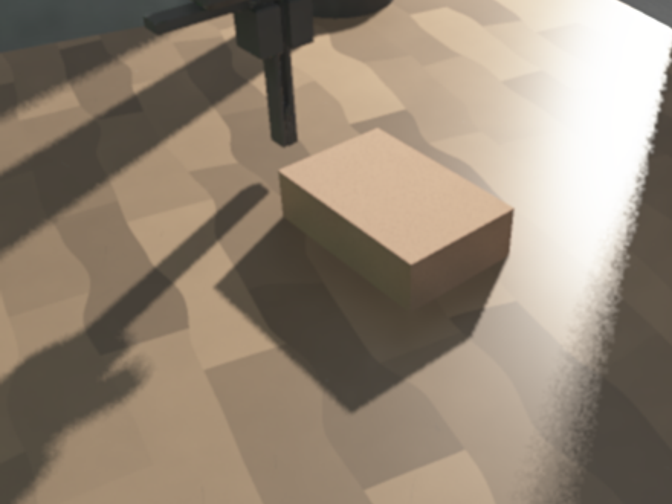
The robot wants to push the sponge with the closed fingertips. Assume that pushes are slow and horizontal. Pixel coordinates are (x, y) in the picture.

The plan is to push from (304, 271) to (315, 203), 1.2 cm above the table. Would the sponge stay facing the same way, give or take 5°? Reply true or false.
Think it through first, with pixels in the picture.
In the picture, it goes mostly up.
The center of mass is at (392, 212).
The push's line passes left of the center of mass.
Pushing up, left of the center of mass, turns it clockwise.
Answer: false
